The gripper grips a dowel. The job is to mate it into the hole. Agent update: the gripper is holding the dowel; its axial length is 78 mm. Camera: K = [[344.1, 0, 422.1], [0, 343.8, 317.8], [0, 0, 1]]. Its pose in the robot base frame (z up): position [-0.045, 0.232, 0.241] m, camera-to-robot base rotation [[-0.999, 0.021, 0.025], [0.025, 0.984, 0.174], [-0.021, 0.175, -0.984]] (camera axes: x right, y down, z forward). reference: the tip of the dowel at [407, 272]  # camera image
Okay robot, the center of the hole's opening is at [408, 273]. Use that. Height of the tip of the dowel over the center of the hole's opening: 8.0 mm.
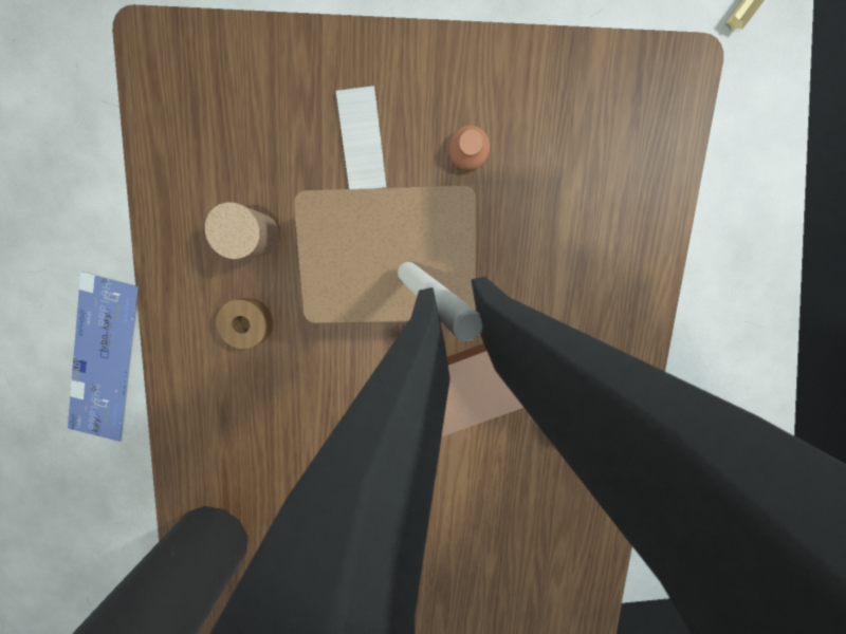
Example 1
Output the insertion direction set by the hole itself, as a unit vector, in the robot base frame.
[0.00, 0.00, -1.00]
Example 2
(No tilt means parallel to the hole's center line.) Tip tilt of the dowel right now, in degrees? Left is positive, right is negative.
+19°
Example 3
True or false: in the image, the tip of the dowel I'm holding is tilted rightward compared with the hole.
False
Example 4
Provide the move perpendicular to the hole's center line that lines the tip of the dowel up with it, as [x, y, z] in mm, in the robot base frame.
[-0.1, 1.0, 0.0]
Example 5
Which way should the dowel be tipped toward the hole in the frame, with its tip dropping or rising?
dropping
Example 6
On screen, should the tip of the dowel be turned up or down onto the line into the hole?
down
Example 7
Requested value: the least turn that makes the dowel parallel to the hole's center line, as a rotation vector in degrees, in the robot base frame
[12, 18, 0]
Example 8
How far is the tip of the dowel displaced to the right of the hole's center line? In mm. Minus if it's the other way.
-0.1
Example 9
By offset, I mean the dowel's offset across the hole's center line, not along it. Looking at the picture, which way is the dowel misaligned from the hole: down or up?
Up
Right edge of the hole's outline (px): [419, 273]
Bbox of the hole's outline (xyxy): [397, 262, 419, 284]
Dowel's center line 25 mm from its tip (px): [421, 284]
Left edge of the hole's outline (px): [397, 273]
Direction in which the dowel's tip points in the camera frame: [-0.30, -0.35, 0.89]
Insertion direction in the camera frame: [0.02, -0.17, 0.98]
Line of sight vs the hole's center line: 4°
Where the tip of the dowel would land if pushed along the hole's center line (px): [408, 271]
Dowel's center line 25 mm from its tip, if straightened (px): [404, 274]
